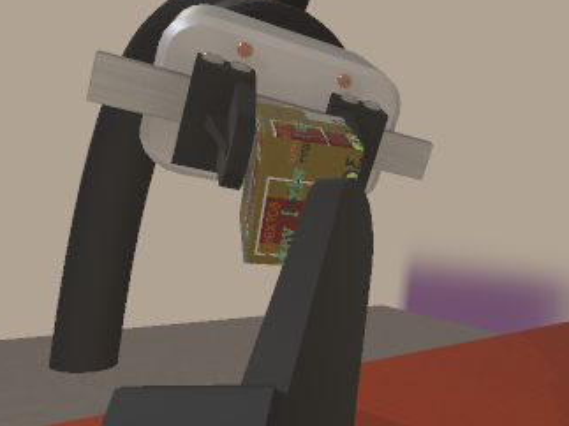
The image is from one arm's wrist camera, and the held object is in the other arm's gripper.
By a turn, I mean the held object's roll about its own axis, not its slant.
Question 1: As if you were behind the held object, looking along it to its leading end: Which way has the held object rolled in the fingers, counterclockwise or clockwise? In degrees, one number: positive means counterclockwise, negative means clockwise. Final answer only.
-5
